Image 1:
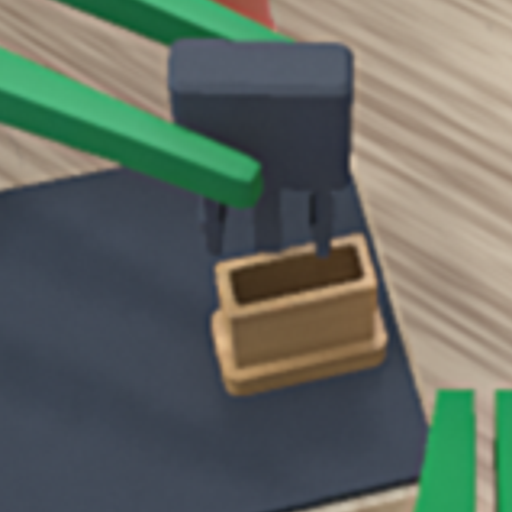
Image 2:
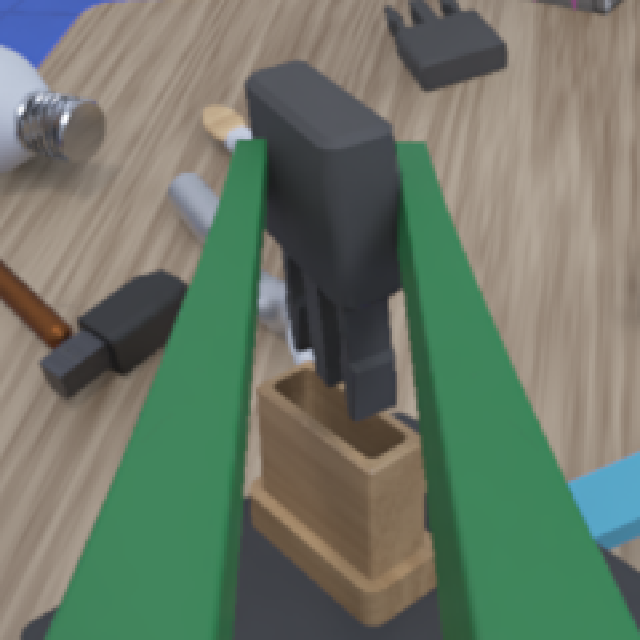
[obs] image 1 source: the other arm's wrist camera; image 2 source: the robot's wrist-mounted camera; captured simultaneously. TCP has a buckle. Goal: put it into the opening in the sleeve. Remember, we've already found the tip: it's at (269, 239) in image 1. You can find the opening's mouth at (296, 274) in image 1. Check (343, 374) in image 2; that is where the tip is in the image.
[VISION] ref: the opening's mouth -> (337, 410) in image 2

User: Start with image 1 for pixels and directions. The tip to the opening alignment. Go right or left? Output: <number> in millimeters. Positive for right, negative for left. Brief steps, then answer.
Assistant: Tip at (269, 239), opening at (296, 274)
Gap along the axis ≈ 9.3 mm
Pushed straight in, it lands at (271, 268)
Its miss has a component of 24.7 px left
Scale that way ≈ 6.11 px/mm
Offset = 24.7 / 6.11 = 4.0 mm
Answer: 4.0
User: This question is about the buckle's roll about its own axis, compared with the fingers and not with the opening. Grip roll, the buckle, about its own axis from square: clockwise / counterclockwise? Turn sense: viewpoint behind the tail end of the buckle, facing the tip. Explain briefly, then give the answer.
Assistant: Across its tip, its midline runs from (209, 238) to (329, 240)
Square in the fingers, that would run from (216, 217) to (323, 261)
So it's rolled about 26° counterclockwise
Answer: counterclockwise
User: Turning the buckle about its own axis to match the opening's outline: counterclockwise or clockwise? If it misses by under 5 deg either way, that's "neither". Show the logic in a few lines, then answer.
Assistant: Across its tip, its midline runs from (209, 238) to (329, 240)
Matched to the opening, that would run from (210, 250) to (327, 228)
So it's rolled about 14° clockwise
Answer: counterclockwise
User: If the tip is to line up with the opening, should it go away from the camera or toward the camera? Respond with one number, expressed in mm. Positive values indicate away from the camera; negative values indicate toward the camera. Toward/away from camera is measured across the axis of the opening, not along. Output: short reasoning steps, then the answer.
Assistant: Image 1: tip at (269, 239), opening at (296, 274)
Image 2: tip at (343, 374), opening at (337, 410)
Let g be the gap along the axis, d the offset away from image 1's camera, and s the offset to the right in image 1
s ≈ -4.0 mm
In image 1 it looks 5.7 mm out along the axis: 0.5 g + 0.87 d + 0.01 s = 5.7
In image 2 it looks 4.7 mm out along the axis: 0.79 g - 0.31 d + 0.54 s = 4.7
Solving: g = 9.2 mm, d = 1.3 mm
Answer: -1.3
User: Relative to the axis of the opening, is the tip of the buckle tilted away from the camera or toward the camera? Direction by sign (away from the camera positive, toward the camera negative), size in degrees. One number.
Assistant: -4
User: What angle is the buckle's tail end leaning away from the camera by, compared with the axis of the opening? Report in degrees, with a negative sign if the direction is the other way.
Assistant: 4
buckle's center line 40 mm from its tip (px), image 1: (261, 67)
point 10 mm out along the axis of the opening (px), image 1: (295, 242)
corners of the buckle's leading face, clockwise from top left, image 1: (210, 221), (329, 223), (329, 257), (208, 255)
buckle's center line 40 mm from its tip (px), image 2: (314, 104)
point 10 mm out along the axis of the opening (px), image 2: (335, 352)
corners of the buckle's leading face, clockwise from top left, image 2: (292, 346), (333, 331), (398, 405), (354, 422)
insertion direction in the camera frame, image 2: [0.04, 0.90, 0.43]
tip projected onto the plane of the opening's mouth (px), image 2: (344, 429)
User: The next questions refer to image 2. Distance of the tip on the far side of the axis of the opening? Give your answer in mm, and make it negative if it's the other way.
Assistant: -4.1
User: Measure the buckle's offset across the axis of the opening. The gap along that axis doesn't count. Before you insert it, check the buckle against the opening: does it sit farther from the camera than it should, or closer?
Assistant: Closer
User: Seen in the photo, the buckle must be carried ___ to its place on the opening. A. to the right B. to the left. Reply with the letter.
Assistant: B
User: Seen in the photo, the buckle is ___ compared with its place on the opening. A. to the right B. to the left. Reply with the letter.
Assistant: A
